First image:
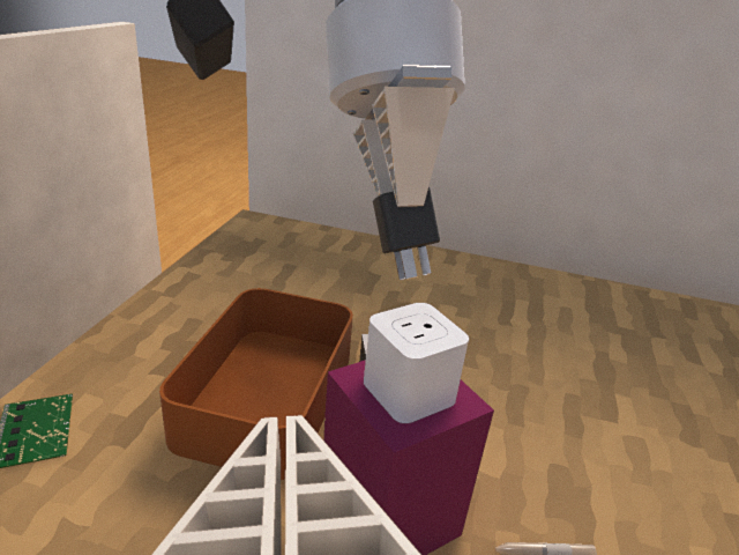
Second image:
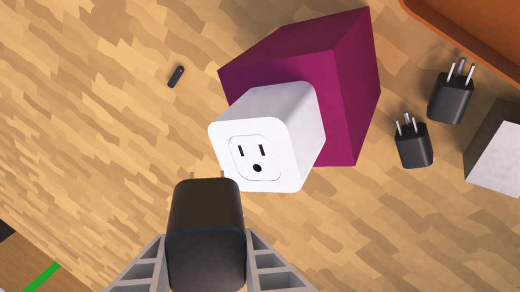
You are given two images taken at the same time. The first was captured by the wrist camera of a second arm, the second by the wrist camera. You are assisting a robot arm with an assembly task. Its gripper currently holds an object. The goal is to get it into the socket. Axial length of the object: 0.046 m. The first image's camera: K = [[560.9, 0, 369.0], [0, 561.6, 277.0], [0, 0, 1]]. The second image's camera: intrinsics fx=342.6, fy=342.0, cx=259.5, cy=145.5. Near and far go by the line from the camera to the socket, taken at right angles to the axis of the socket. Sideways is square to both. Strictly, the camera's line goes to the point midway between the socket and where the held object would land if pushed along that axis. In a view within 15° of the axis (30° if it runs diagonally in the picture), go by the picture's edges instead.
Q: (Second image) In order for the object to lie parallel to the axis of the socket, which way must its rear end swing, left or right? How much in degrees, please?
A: 20.9° left
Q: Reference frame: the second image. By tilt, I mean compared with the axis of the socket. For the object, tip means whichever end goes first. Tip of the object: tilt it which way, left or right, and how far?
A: 20.9° to the right
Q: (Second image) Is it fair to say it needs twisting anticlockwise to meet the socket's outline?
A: Yes
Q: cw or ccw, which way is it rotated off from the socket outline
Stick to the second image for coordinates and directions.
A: cw
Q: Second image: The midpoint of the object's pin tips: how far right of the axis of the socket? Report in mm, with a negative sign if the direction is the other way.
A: -8.4
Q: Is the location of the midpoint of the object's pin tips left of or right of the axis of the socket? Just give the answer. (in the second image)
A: Left
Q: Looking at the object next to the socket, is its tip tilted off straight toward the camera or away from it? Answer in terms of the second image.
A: Its tip is tilted off away from the camera.
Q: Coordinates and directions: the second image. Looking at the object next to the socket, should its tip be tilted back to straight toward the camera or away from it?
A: Its tip should be tilted back toward the camera.
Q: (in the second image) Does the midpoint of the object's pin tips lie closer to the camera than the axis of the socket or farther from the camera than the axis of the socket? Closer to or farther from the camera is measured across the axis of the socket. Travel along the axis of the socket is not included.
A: Closer
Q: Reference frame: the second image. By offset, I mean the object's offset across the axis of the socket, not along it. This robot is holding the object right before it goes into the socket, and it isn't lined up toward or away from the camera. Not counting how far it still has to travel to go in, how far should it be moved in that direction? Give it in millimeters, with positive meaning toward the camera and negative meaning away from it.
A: -4.7 mm
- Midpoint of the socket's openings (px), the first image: [419, 328]
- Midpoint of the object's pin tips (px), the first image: [416, 276]
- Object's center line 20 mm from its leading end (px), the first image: [409, 240]
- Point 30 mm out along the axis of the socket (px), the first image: [426, 284]
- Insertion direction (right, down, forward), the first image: [-0.09, 0.87, 0.49]
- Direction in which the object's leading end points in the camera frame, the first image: [0.20, 0.98, 0.02]
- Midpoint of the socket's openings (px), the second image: [254, 158]
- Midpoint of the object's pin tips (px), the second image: [208, 187]
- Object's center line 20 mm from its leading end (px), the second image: [207, 214]
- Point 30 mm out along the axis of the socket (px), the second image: [227, 193]
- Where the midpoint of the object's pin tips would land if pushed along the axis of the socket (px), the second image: [245, 143]
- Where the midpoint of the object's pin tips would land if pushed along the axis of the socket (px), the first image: [408, 333]
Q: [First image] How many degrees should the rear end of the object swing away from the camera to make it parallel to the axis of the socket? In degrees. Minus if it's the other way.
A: -26.3
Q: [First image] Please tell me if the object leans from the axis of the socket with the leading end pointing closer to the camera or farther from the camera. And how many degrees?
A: 26.3° closer
